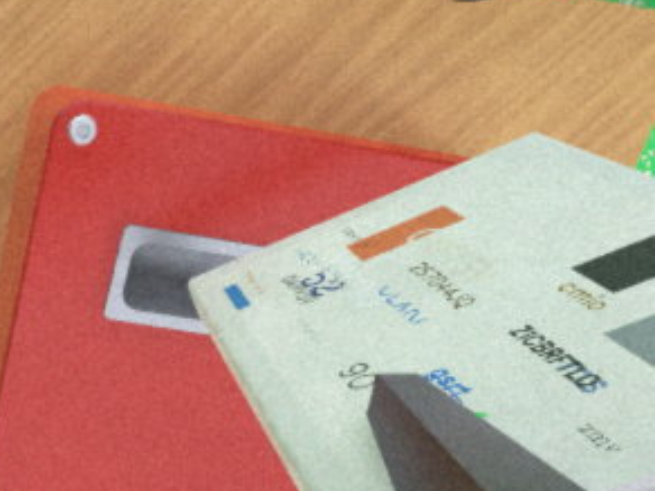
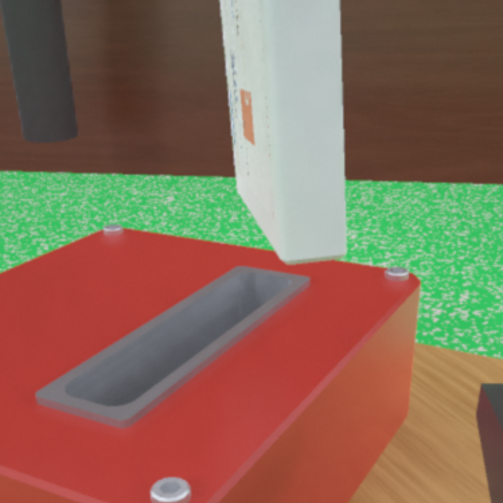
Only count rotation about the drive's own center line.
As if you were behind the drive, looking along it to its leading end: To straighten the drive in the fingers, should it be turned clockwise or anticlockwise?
Clockwise

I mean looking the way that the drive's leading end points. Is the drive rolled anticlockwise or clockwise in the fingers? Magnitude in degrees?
26.2° anticlockwise

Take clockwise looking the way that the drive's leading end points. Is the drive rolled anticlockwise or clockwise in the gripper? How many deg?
26.2° anticlockwise

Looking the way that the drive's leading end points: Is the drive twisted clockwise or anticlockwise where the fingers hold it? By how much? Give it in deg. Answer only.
26.2° anticlockwise
